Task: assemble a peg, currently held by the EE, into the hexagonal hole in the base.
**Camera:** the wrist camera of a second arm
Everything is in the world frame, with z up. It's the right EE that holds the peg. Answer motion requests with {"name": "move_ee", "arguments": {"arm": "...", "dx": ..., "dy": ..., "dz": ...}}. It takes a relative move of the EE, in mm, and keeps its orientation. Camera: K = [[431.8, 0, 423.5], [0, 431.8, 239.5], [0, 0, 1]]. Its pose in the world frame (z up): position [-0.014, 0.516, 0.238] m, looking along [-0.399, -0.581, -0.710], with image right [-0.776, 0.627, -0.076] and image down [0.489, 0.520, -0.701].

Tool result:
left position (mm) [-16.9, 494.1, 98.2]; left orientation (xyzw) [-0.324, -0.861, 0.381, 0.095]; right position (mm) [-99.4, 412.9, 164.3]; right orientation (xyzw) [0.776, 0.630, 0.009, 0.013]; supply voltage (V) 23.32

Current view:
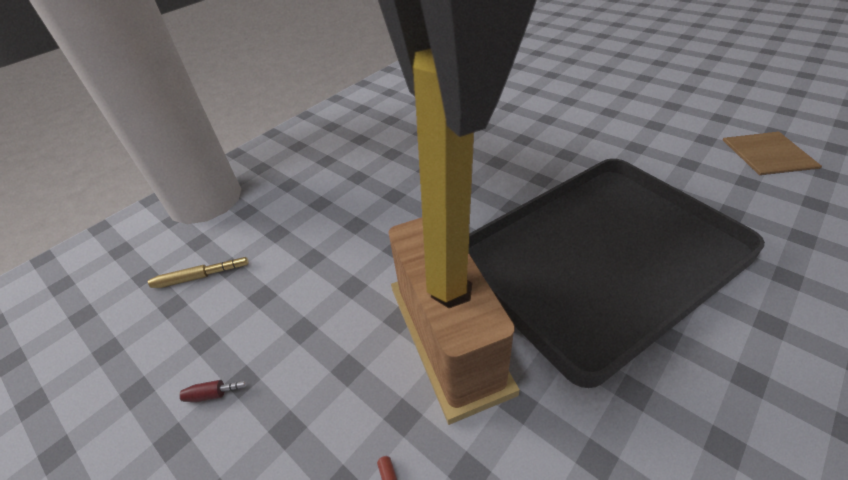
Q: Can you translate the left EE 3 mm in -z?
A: {"name": "move_ee", "arguments": {"arm": "left", "dx": 0.0, "dy": 0.0, "dz": -3.0}}
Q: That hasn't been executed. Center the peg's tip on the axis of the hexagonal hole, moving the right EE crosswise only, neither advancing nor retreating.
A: {"name": "move_ee", "arguments": {"arm": "right", "dx": -0.4, "dy": 3.3, "dz": 0.0}}
